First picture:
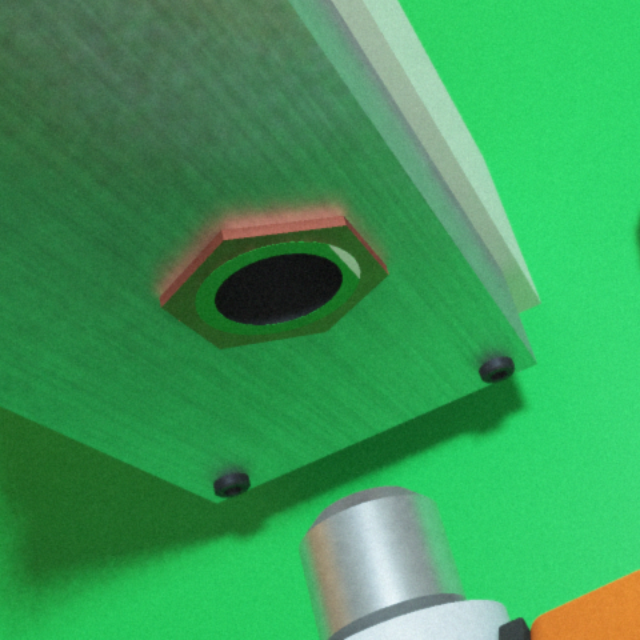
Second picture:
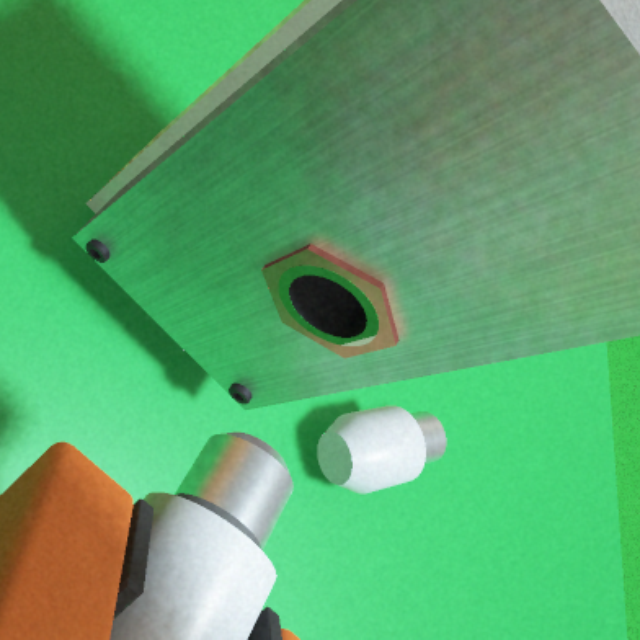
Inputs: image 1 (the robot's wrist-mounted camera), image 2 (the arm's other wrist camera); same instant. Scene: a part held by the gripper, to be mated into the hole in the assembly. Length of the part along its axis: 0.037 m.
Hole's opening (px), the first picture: (279, 290)
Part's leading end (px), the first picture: (364, 510)
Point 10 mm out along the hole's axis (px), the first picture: (298, 366)
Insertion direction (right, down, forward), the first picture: [-0.33, -0.80, 0.50]
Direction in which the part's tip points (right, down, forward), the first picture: [-0.34, -0.78, 0.53]
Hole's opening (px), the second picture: (327, 307)
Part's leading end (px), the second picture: (256, 453)
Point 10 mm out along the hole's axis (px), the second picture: (299, 350)
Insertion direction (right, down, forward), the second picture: [0.51, -0.64, 0.57]
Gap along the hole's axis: 28 mm
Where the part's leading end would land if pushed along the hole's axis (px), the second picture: (338, 319)
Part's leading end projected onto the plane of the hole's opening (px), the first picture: (303, 280)
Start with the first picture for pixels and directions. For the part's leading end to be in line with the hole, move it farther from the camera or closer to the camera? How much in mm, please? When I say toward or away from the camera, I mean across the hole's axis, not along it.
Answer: 1 mm farther
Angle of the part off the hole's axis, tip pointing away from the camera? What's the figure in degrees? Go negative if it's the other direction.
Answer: 2.2
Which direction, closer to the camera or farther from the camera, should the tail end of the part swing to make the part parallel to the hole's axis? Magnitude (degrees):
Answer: 2.2° farther
